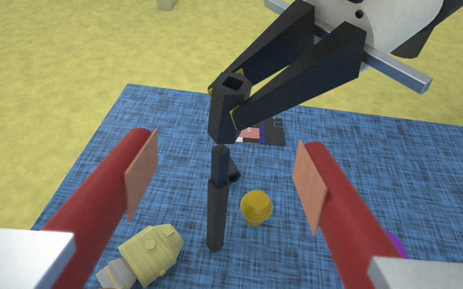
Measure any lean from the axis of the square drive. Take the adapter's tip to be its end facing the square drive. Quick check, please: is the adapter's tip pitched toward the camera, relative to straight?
No
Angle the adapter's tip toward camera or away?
toward
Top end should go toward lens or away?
away
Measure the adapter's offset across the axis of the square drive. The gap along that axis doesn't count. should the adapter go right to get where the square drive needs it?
no
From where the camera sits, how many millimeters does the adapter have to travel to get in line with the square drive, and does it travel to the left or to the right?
1.3 mm, to the left
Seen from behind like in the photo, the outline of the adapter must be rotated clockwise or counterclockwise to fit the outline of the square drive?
clockwise
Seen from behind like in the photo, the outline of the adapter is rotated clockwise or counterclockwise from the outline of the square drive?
counterclockwise
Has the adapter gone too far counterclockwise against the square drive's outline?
Yes
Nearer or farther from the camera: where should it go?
nearer
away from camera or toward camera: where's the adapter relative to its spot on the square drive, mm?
away from camera, 3.4 mm
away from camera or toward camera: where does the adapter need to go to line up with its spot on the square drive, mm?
toward camera, 3.4 mm
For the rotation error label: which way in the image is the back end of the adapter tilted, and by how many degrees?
Right, 4°
